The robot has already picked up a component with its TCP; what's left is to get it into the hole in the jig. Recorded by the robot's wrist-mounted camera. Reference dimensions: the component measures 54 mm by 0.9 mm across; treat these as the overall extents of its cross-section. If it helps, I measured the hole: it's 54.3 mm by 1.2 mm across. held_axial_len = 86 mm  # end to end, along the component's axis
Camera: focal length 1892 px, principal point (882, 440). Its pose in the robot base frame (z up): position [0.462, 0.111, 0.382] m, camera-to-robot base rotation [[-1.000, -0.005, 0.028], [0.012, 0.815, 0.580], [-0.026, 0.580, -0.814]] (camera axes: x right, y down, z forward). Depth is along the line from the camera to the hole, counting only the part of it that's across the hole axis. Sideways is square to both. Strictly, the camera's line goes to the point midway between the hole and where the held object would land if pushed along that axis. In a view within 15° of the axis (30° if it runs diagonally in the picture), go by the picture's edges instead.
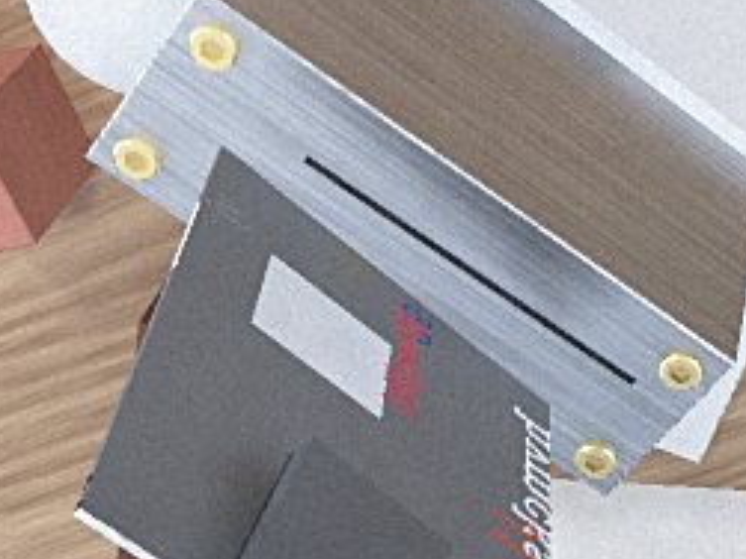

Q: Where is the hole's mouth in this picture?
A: (475, 274)
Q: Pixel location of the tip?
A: (392, 283)
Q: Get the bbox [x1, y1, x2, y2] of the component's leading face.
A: [227, 152, 541, 402]
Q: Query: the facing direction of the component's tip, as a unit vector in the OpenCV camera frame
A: [-0.16, -0.49, 0.86]
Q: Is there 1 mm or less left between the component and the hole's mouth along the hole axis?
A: No
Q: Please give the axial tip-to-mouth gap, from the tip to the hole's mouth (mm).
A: 13.8 mm
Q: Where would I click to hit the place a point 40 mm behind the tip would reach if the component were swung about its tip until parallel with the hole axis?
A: (308, 464)
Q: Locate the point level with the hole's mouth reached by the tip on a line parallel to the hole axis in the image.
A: (416, 231)
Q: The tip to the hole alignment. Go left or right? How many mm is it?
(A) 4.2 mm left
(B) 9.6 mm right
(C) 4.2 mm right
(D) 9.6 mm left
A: B
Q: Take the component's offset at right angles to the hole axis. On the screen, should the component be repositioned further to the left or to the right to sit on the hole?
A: It should be repositioned further to the right.
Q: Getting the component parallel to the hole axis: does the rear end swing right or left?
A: Left
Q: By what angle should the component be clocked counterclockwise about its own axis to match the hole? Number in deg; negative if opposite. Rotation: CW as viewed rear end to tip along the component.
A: 7
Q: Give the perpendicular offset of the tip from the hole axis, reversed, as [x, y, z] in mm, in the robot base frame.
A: [-7.3, 6.9, 0.0]
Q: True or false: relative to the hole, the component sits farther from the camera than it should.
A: False
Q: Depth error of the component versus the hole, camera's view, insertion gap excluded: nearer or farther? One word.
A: nearer
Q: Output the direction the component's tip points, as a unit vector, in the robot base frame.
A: [0.18, 0.09, -0.98]
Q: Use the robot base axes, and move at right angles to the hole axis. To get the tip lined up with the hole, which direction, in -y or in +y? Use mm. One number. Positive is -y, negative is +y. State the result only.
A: -6.9
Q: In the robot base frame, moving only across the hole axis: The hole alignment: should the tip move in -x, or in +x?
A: -x
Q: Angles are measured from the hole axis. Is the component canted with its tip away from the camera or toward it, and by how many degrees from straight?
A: Tip away from the camera, 10°
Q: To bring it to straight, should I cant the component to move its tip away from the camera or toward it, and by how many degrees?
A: Tip toward the camera, 10°
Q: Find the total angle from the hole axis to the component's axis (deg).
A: 12 degrees
